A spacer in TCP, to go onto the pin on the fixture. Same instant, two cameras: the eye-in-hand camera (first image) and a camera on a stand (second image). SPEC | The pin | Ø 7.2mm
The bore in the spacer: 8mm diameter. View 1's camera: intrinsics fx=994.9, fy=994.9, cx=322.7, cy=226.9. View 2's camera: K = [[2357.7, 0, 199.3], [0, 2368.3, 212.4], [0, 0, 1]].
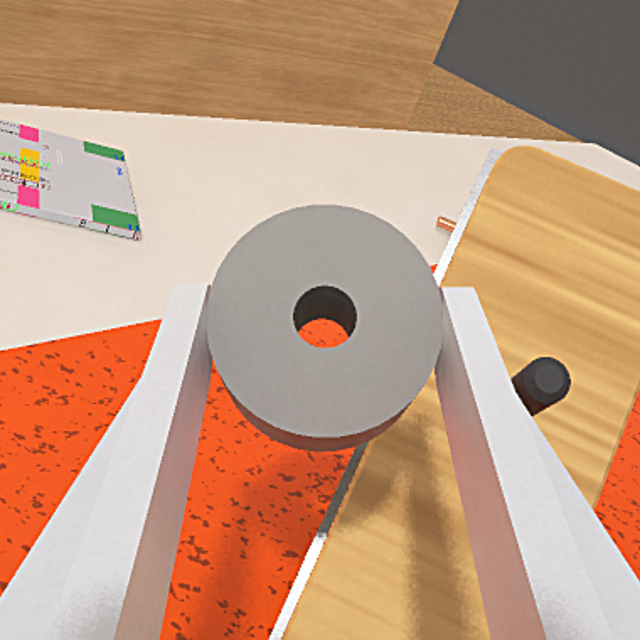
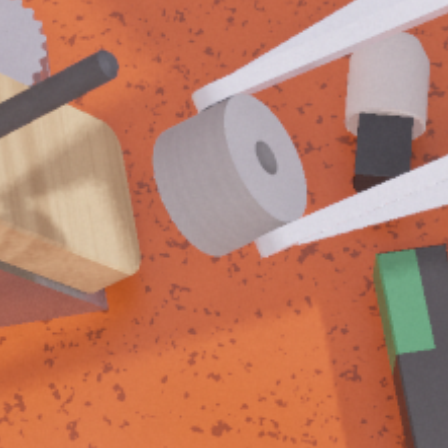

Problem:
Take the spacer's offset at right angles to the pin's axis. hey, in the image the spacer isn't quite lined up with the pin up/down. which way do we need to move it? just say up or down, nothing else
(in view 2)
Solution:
up
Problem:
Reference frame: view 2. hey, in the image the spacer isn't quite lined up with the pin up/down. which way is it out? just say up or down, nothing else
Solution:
down
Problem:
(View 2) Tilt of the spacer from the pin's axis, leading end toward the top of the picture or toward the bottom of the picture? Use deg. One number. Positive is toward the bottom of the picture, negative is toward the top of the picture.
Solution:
0
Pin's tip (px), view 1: [549, 378]
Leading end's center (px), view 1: [322, 346]
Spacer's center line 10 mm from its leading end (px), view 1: [323, 332]
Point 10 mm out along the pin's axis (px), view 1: [565, 367]
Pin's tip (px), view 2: [112, 61]
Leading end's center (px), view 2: [194, 193]
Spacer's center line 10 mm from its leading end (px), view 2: [231, 175]
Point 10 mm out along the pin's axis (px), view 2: [148, 42]
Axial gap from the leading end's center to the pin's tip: 7.3 mm
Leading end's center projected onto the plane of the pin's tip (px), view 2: [168, 205]
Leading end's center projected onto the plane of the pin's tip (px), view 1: [321, 355]
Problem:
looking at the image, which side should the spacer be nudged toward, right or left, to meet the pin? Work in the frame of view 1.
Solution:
right
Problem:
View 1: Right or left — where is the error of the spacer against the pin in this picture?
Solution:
Left
